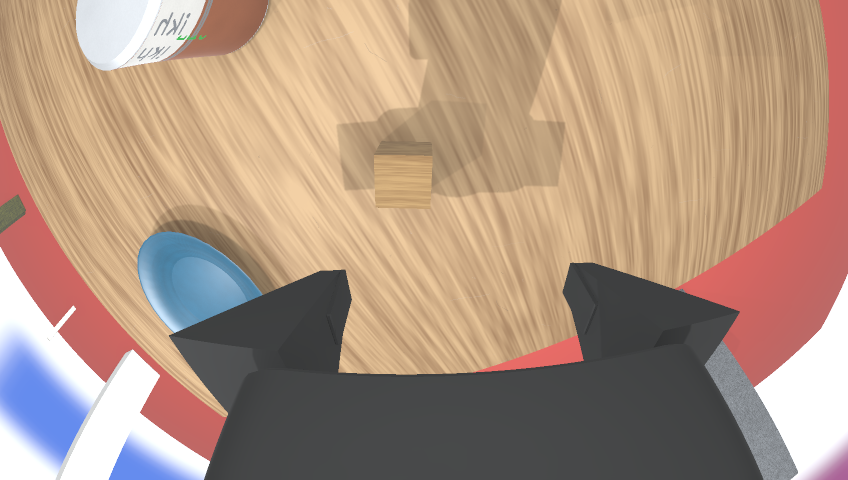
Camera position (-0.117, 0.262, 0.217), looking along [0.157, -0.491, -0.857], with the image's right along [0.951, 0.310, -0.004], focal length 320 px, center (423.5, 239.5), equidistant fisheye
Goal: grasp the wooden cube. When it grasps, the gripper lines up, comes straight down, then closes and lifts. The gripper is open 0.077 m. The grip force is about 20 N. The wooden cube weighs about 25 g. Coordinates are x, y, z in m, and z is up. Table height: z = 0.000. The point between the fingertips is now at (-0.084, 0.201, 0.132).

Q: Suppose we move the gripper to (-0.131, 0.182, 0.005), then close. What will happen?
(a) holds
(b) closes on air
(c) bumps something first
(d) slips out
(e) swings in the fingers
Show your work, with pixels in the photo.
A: Open fingertips: (318, 173) and (425, 168)
Their height above the table: 0.005 m
Way in: a finger hits the wooden cube at (427, 192).
Answer: c

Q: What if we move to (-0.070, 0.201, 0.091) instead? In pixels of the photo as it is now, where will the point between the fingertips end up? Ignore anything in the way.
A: (481, 233)

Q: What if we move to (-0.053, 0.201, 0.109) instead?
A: (522, 264)

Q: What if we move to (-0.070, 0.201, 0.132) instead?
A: (496, 291)

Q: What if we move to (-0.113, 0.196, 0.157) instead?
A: (361, 326)
